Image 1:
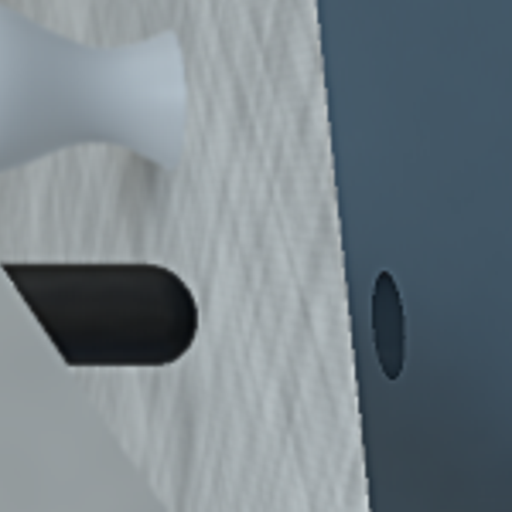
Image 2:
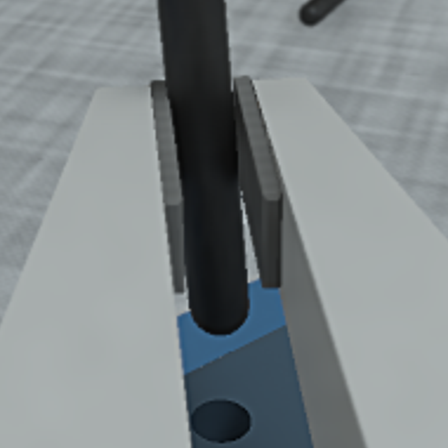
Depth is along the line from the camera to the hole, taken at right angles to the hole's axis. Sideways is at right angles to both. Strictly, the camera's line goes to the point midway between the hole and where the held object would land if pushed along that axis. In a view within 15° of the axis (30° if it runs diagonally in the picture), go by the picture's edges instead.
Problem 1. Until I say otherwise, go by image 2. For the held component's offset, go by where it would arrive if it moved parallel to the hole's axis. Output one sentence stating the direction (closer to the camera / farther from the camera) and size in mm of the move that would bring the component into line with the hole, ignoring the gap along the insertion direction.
Move it 0.6 mm farther from the camera.
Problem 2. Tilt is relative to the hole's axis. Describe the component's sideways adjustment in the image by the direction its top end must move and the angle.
Right, 4°
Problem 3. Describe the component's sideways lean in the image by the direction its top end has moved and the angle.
Left, 4°
